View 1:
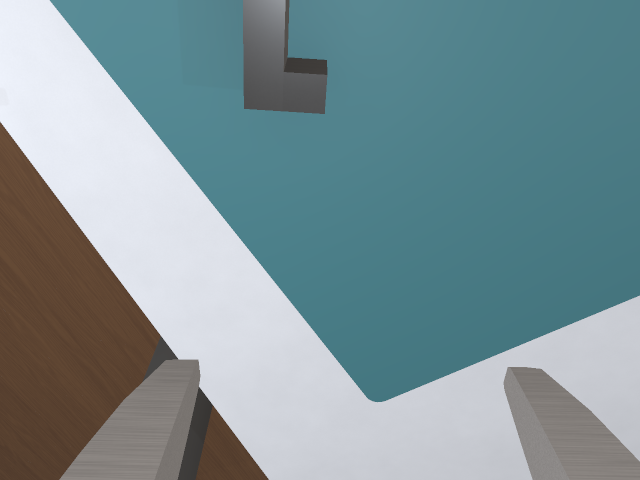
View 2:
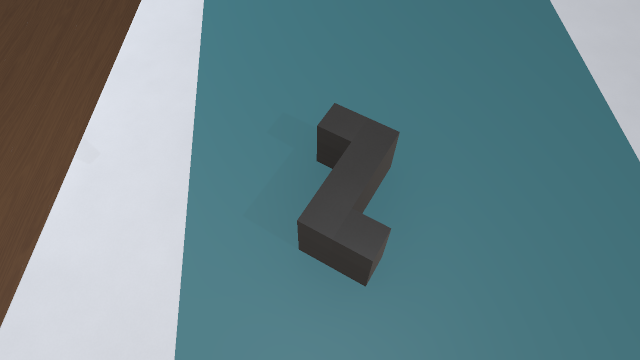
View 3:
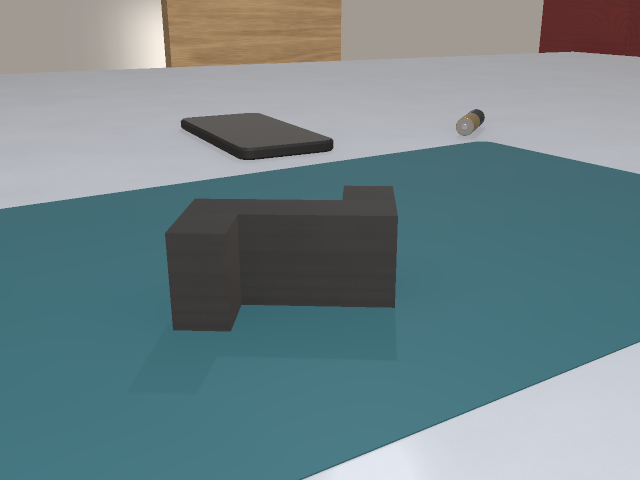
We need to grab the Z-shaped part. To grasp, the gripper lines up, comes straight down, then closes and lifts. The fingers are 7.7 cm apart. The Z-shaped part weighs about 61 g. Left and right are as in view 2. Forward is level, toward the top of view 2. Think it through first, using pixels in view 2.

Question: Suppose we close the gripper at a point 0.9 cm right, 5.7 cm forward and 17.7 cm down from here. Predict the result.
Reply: Open fingertips: [313, 181] and [447, 244]
Their height above the table: 0.9 cm
Way in: clear.
The fingers overlap it by 2.3 cm from their tips.
Width at the pads: 1.8 cm
Once gripped, the pads press on it head-on.
Weight: about 61 g
Center of mass: [349, 190], 0.1 cm horizontally from the middle of where it's gripped
The pads can hold that.
Answer: It's held firmly, and lifts cleanly.
